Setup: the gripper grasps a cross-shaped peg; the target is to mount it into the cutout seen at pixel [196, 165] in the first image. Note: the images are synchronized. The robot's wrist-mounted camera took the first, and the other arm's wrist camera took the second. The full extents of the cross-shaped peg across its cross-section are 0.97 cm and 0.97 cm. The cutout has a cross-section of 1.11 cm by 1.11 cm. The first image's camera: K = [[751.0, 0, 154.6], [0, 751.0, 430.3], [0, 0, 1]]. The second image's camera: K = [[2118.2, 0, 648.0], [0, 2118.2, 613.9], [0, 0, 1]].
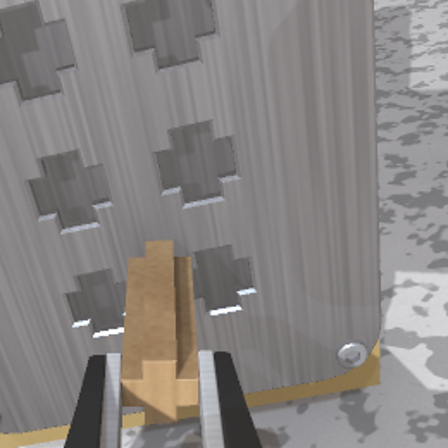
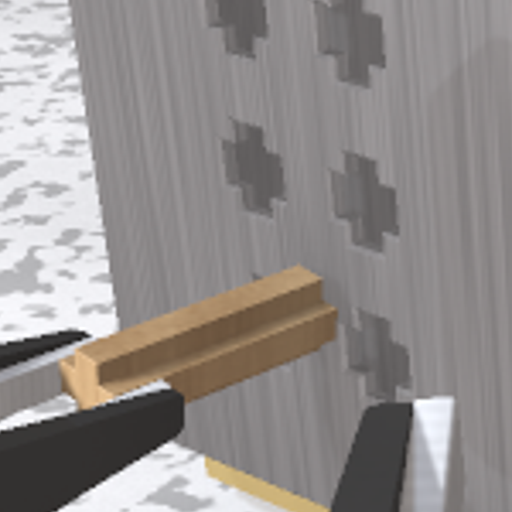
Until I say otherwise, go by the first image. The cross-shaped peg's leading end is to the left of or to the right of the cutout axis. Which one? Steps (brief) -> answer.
Leading end at [159, 268], cutout at [196, 165]
Gap along the axis ≈ 1.9 mm
Pushed straight in, it lands at [159, 262]
Its miss has a component of 44.6 px to the left
Scale that way ≈ 6.51 px/mm
Offset = 44.6 / 6.51 = 6.9 mm
Final answer: Left
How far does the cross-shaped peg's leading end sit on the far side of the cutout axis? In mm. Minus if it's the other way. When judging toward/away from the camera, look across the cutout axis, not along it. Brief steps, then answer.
The first image: leading end at [159, 268], cutout at [196, 165]
The second image: leading end at [310, 307], cutout at [361, 204]
Let g be the gap along the axis, d the offset away from the first image's camera, and s the offset to the right in the first image
s ≈ -6.8 mm
In the first image it looks 14.2 mm out along the axis: 0.36 g + 0.93 d + 0.08 s = 14.2
In the second image it looks 10.1 mm out along the axis: 0.78 g + 0.33 d - 0.53 s = 10.1
Solving: g = 1.9 mm, d = 15.1 mm
Final answer: 15.1
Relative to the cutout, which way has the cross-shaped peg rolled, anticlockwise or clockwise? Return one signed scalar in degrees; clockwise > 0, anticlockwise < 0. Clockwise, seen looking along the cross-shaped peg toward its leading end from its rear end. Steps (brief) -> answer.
Across its leading end, its midline runs from [129, 269] to [190, 268]
Matched to the cutout, that would run from [130, 274] to [190, 262]
So it's rolled about 11° clockwise
Final answer: 11
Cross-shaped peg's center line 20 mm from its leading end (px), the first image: [160, 337]
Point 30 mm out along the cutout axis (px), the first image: [210, 261]
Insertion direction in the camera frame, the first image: [-0.01, -0.64, 0.77]
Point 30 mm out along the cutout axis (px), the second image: [154, 280]
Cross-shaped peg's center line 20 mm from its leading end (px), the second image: [178, 358]
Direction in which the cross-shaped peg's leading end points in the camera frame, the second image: [0.66, -0.39, 0.65]
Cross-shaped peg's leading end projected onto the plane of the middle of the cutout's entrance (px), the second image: [322, 302]
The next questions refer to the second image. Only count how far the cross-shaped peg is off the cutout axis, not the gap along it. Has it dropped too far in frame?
Yes
